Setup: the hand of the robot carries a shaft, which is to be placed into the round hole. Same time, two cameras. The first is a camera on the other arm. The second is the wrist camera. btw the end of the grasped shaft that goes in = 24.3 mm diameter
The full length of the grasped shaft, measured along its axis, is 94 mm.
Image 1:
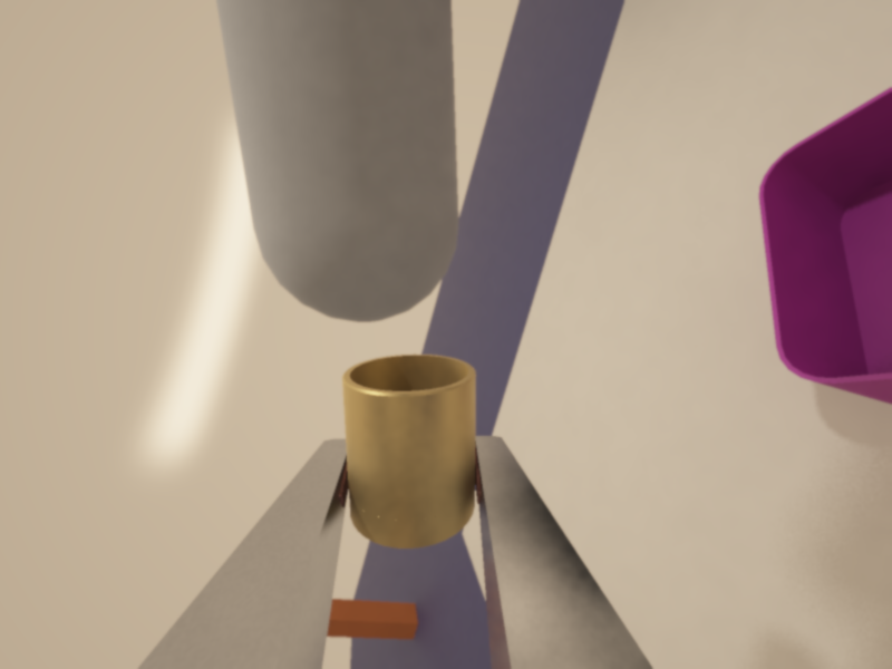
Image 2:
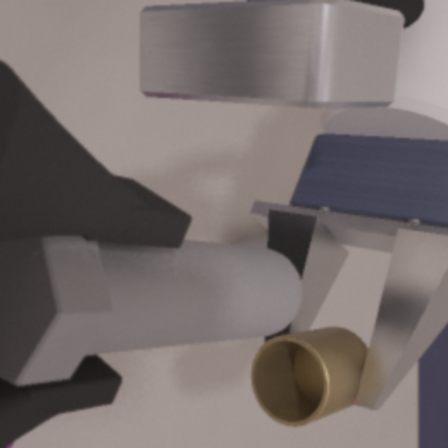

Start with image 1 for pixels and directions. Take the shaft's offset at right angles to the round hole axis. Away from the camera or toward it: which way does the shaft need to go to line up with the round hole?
away

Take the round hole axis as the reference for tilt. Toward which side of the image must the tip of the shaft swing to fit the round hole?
Left

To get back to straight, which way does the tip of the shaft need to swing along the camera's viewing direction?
Toward the camera

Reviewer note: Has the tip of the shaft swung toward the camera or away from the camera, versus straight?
The tip has swung 3° away from the camera.

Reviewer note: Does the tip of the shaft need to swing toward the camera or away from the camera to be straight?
The tip needs to swing 3° toward the camera.

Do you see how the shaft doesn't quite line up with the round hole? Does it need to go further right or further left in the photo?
It needs to go further right.

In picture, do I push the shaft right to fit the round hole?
Yes

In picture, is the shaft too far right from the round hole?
No
